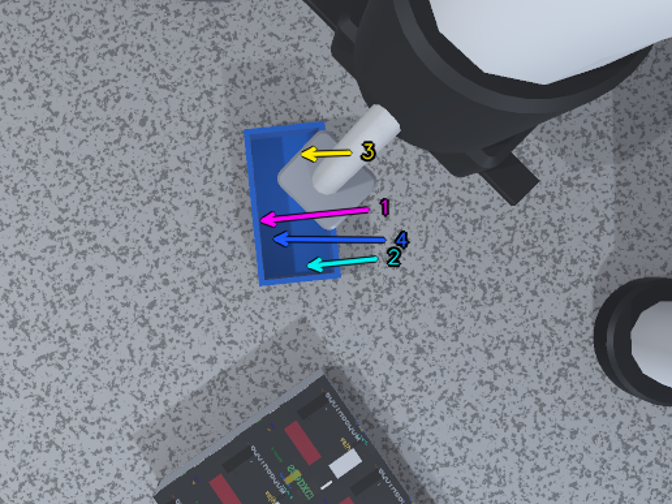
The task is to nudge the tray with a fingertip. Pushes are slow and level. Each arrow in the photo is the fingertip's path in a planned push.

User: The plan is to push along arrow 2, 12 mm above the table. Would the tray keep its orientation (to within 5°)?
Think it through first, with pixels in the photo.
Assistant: The push goes from (375, 258) to (309, 265).
In the photo, it goes mostly left.
The center of mass is at (291, 204).
The push's line passes below the center of mass.
Pushing left, below the center of mass, turns it clockwise.
Answer: No
